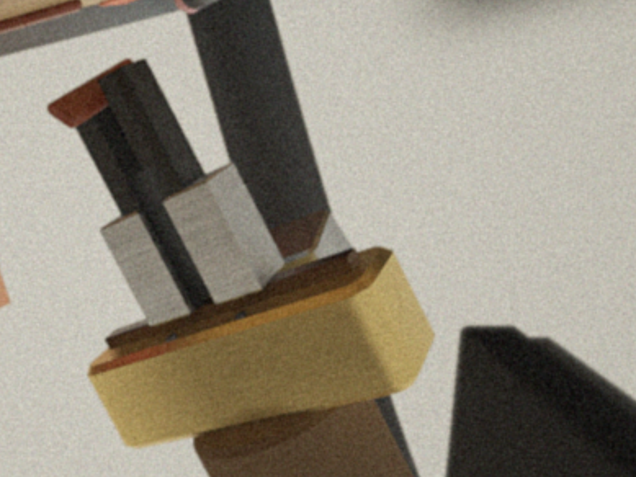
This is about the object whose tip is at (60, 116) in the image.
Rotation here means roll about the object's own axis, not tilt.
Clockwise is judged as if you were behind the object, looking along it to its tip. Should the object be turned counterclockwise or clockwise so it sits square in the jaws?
Counterclockwise
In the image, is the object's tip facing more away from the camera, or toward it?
Toward
